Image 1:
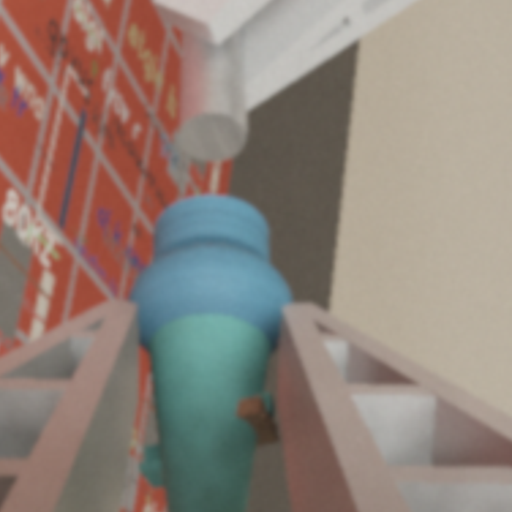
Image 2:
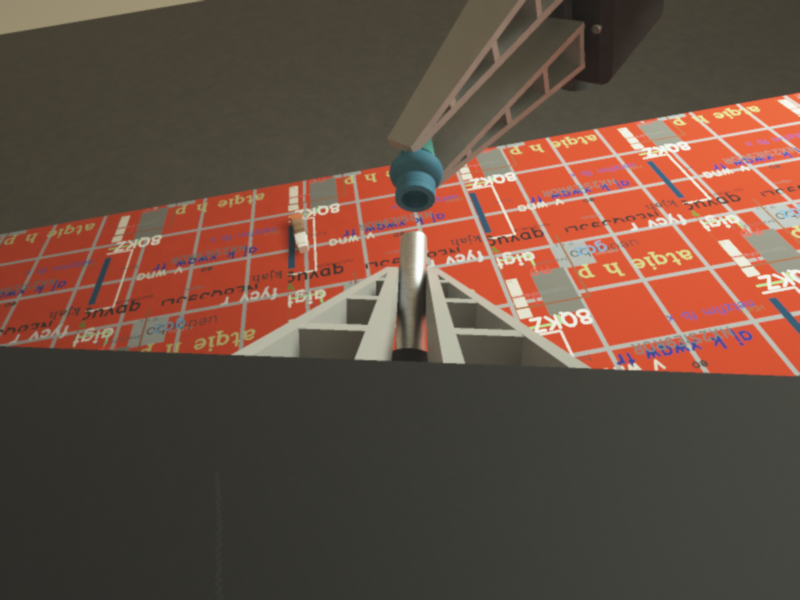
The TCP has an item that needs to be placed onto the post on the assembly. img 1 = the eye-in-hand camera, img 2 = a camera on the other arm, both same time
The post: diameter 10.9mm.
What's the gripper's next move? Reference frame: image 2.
It's lined up and straight, so slide it straight on.
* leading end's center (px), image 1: [210, 233]
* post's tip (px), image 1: [212, 137]
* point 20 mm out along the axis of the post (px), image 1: [210, 230]
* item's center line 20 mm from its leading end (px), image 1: [209, 339]
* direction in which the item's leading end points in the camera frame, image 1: [0.02, -0.81, 0.59]
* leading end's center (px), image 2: [415, 199]
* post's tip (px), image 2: [413, 239]
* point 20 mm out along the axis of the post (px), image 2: [415, 201]
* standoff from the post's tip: 20.6 mm
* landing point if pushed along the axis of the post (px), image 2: [413, 239]
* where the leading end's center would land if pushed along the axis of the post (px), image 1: [212, 137]
